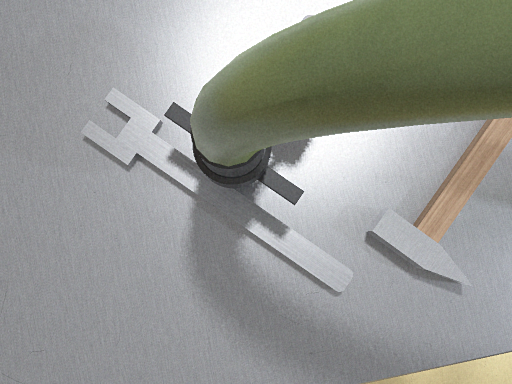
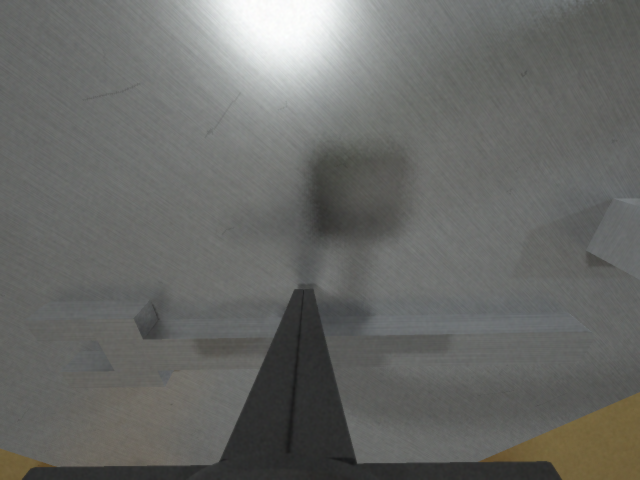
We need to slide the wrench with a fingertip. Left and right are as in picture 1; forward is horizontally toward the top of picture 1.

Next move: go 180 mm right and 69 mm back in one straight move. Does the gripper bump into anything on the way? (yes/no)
yes
